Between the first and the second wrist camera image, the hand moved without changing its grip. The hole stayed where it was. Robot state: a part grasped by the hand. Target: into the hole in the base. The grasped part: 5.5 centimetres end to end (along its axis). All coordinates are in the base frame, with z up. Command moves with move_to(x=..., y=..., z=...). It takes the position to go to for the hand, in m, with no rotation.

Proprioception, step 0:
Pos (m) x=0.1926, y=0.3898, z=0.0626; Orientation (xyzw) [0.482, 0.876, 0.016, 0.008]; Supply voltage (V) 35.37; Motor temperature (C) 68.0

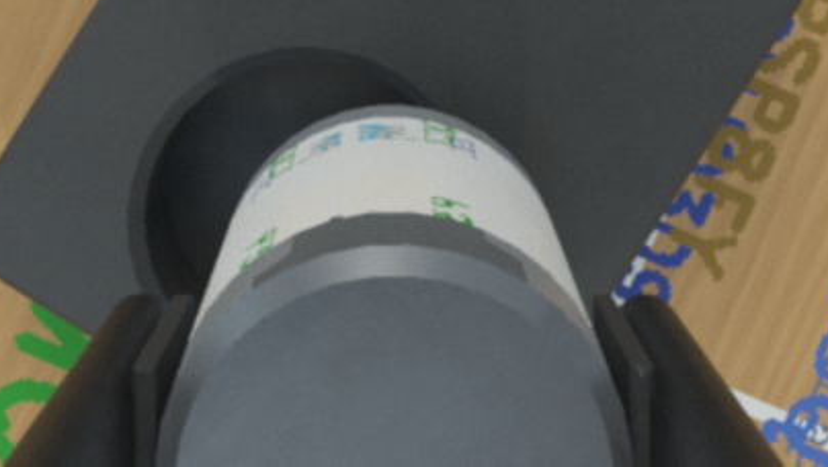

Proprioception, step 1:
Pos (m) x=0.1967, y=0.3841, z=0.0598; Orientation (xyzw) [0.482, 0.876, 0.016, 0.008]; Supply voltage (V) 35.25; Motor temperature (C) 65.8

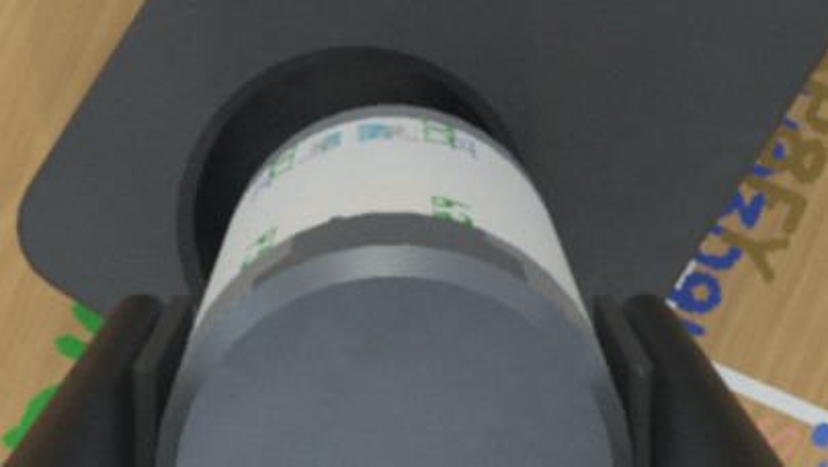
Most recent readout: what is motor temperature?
65.8 C
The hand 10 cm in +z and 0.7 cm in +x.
move_to(x=0.2037, y=0.3841, z=0.1598)
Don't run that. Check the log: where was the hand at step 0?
x=0.1926, y=0.3898, z=0.0626
